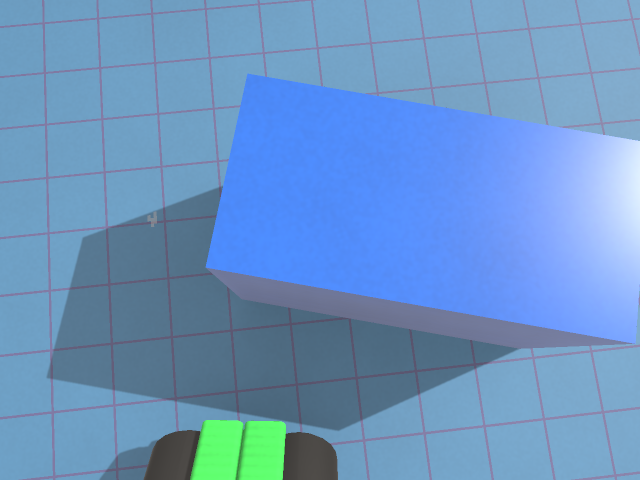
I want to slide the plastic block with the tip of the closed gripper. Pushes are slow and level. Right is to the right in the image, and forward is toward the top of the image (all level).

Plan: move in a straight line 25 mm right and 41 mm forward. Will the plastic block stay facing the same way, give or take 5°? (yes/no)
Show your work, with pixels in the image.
The push goes from (246, 460) to (387, 223).
In the image, it goes mostly up.
The center of mass is at (407, 235). Projected to the push's height, it's at (395, 250).
The push's line passes left of the center of mass.
Pushing up, left of the center of mass, turns it clockwise.
Answer: no
